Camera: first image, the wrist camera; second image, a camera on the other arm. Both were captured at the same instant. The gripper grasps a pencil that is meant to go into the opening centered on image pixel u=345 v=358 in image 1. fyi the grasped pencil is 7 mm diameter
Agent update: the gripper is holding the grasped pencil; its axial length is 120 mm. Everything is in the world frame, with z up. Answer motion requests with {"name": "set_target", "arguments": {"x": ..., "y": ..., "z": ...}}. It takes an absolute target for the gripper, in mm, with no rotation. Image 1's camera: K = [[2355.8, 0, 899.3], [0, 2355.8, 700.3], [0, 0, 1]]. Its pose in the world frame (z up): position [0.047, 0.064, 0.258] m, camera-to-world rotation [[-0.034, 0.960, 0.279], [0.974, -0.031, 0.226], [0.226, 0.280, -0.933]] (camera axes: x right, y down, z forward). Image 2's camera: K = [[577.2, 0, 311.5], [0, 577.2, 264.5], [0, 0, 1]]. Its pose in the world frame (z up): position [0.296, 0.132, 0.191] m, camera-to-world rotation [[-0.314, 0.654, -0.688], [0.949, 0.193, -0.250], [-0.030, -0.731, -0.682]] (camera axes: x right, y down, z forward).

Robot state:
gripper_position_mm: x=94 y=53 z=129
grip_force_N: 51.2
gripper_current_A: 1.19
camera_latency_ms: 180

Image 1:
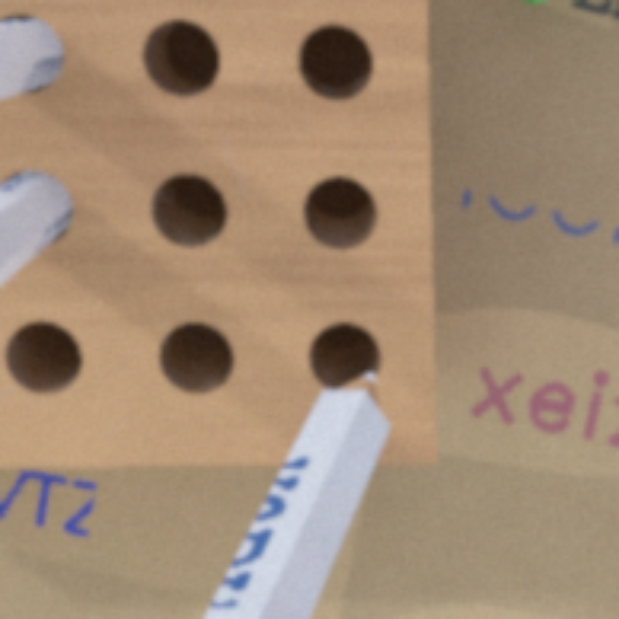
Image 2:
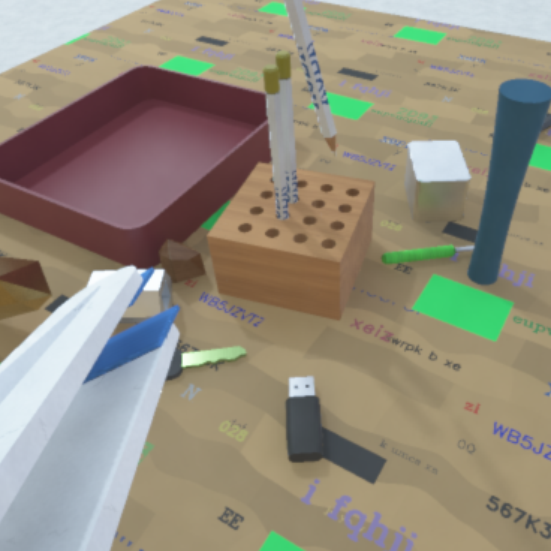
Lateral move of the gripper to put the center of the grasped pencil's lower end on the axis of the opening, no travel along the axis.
{"name": "set_target", "arguments": {"x": 99, "y": 51, "z": 129}}

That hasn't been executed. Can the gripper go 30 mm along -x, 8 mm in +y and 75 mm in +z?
{"name": "set_target", "arguments": {"x": 64, "y": 61, "z": 204}}
